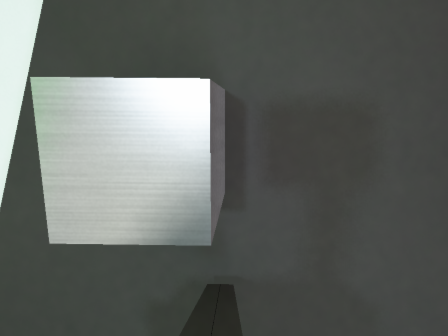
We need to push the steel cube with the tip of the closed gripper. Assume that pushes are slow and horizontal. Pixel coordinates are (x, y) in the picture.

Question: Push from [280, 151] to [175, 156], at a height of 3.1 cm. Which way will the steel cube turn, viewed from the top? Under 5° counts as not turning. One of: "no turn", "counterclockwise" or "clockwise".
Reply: no turn
